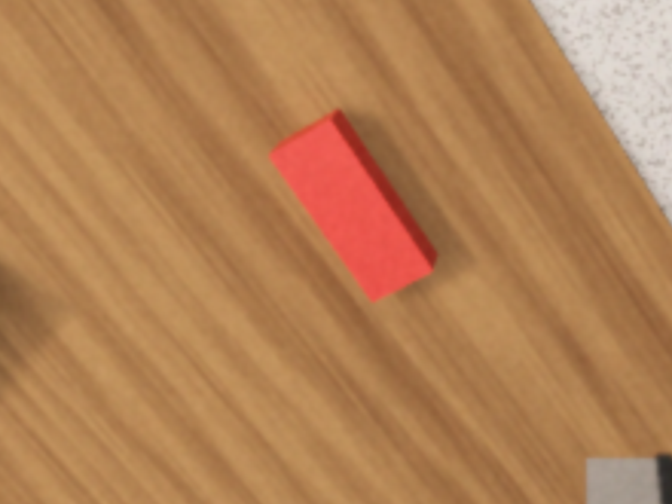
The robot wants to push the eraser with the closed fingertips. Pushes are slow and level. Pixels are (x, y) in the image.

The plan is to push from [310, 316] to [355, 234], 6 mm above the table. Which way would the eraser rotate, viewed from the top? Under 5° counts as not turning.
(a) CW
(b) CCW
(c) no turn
b

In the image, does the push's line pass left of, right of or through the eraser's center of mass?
Right of it

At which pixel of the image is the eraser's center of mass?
[356, 206]

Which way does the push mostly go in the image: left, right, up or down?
up
